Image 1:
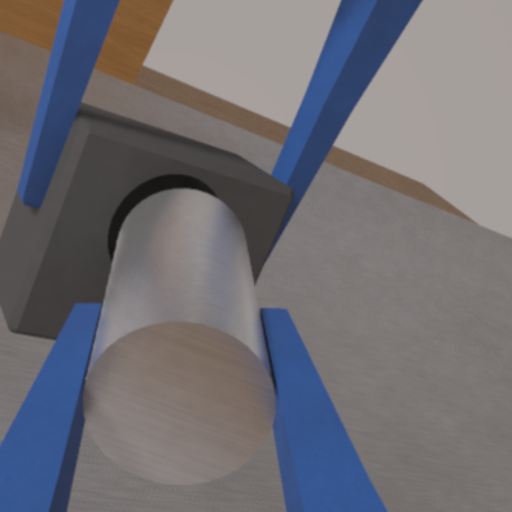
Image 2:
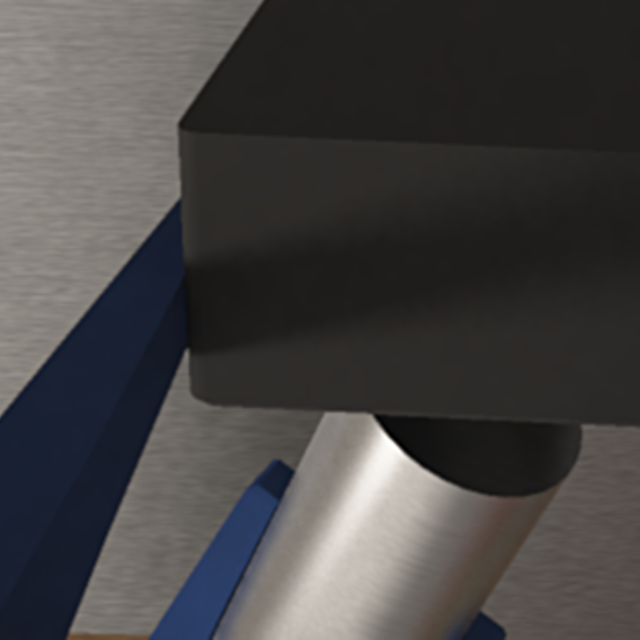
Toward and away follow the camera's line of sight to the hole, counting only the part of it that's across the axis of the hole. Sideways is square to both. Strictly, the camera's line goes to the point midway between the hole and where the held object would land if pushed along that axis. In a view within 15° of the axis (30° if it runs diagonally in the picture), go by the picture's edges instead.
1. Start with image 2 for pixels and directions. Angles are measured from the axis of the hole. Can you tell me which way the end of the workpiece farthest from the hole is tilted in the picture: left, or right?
Left

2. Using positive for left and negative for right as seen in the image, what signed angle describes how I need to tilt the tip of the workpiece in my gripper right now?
21.2°

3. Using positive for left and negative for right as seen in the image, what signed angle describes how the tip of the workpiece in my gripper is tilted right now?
-21.2°

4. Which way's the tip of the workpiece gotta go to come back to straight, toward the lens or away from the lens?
Away

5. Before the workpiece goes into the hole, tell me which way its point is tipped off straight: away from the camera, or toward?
Toward

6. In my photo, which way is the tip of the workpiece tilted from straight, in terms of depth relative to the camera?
Toward the camera
